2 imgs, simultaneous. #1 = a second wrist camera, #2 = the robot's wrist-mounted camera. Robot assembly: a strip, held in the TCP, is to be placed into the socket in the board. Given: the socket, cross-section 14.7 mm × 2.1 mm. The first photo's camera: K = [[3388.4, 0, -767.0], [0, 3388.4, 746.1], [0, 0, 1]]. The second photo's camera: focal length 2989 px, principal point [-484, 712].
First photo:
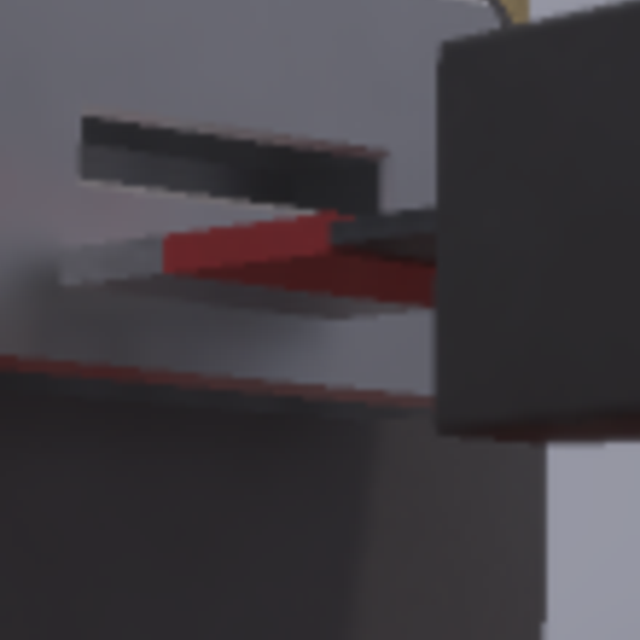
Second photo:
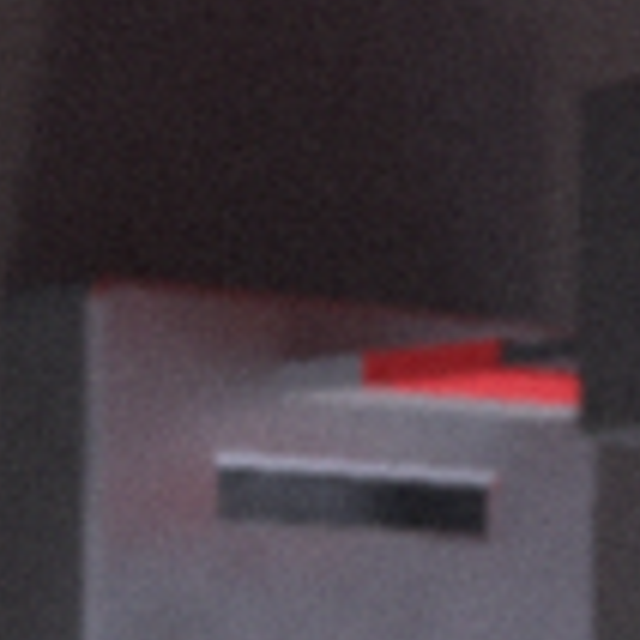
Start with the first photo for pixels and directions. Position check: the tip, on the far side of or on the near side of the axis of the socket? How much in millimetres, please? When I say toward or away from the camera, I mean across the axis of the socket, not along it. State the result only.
3 mm to the near side
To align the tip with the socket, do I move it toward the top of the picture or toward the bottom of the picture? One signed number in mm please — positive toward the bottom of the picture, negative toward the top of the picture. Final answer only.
-4
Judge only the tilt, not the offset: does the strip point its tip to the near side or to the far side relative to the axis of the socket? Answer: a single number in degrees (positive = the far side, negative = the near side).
-2
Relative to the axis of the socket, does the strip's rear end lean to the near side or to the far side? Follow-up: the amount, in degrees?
2 degrees to the far side
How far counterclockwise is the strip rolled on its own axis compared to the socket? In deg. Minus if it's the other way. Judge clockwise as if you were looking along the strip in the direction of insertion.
0
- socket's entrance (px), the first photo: [242, 167]
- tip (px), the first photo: [204, 285]
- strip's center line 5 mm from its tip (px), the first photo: [332, 270]
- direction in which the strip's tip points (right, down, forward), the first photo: [-0.58, -0.01, 0.82]
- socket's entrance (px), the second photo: [363, 500]
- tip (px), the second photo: [415, 392]
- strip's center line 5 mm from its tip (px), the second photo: [521, 381]
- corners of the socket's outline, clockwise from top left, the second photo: [223, 462], [494, 482], [493, 535], [222, 520]
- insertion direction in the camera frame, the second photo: [-0.54, -0.01, 0.84]
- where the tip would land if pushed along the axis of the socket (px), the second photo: [406, 393]
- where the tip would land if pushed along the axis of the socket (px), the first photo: [193, 287]
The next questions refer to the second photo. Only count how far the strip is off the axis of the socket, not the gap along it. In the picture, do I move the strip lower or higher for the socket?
Move it lower in the picture.
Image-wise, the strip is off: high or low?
High
